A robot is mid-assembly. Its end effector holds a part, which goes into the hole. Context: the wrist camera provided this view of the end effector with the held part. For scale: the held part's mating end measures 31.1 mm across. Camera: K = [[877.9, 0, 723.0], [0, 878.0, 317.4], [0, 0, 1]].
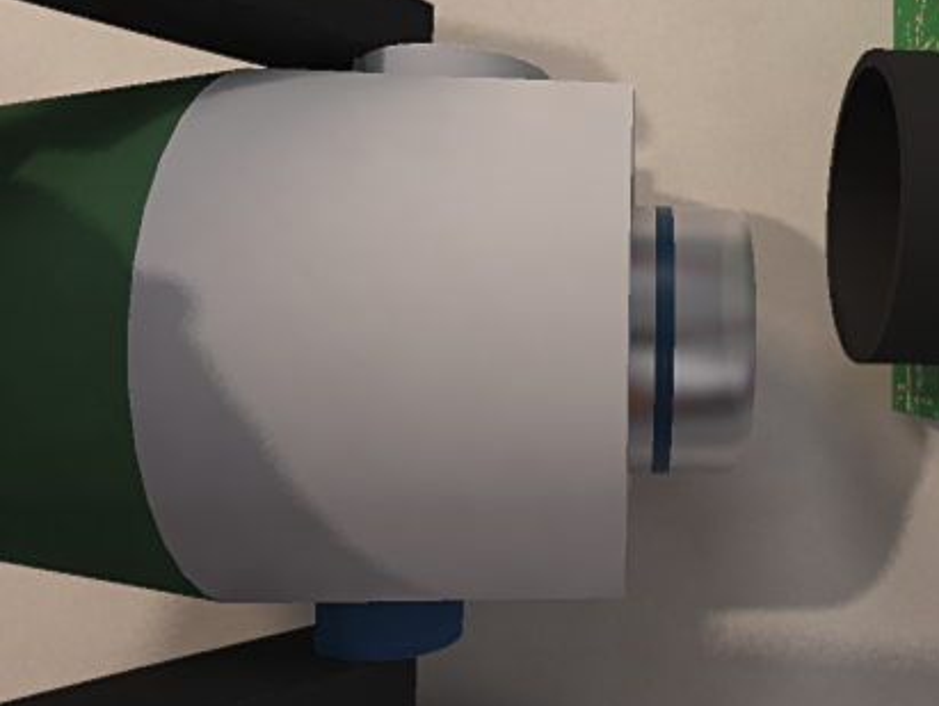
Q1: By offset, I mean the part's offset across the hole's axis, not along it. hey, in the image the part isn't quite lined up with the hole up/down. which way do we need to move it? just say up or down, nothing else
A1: up
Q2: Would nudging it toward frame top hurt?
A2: No
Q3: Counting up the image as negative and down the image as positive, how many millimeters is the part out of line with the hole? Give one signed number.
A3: +16 mm
